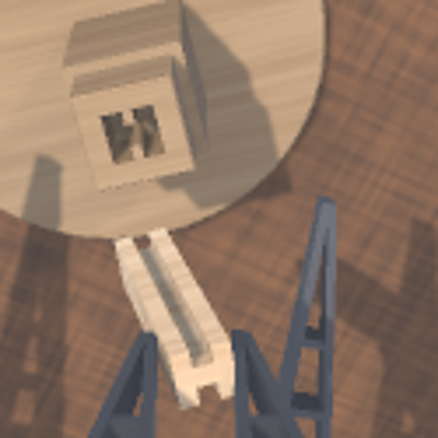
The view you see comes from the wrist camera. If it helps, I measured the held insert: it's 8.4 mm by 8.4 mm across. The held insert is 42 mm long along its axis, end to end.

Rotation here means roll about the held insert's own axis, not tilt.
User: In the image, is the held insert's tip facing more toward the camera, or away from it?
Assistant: away

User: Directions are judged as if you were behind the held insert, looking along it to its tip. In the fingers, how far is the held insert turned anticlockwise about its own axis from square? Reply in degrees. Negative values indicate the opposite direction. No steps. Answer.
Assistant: +10

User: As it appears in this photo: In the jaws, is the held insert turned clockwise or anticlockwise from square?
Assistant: anticlockwise
